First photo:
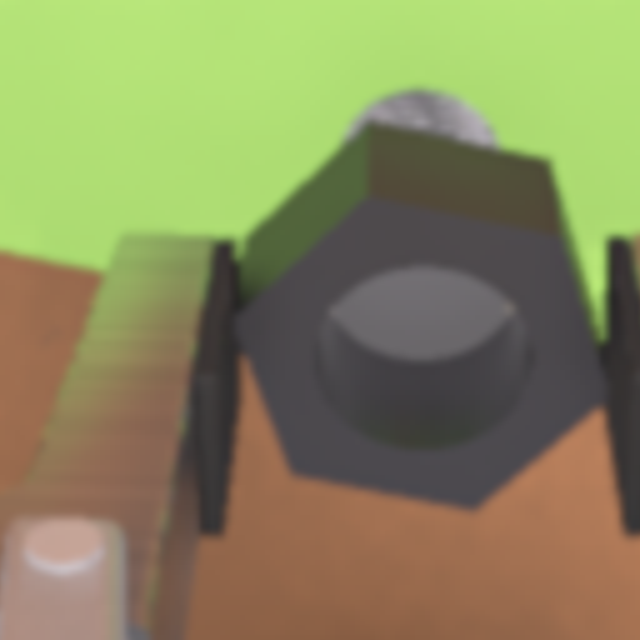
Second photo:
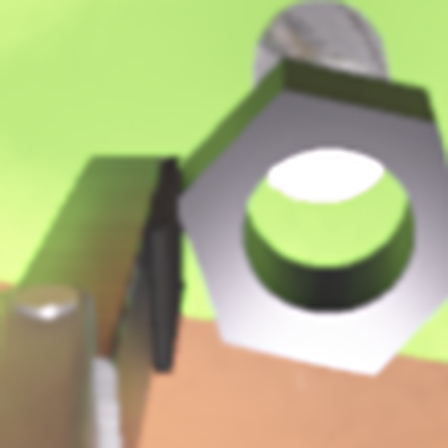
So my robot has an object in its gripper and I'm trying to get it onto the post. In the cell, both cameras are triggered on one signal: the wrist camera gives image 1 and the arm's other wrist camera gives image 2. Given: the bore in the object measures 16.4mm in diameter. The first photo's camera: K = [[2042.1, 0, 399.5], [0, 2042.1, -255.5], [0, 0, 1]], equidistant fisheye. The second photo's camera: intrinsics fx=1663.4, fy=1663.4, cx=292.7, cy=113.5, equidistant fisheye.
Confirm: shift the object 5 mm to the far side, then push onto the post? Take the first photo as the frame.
Yes. It's already straight, so go ahead.
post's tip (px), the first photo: [422, 314]
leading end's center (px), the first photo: [421, 274]
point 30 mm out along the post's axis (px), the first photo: [426, 524]
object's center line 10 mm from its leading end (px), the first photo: [422, 337]
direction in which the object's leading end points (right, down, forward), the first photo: [0.00, -0.25, 0.97]
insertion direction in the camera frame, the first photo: [0.00, -0.25, 0.97]
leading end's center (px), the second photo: [326, 189]
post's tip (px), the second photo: [324, 131]
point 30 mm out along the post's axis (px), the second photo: [330, 231]
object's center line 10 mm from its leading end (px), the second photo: [328, 222]
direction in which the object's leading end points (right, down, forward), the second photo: [0.00, -0.28, 0.96]
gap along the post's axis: 3 mm
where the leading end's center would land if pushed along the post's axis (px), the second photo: [326, 181]
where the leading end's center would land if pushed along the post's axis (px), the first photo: [421, 258]
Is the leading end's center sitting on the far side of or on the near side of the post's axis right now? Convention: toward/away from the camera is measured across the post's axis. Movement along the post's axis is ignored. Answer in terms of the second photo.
far side
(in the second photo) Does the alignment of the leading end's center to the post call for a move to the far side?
no
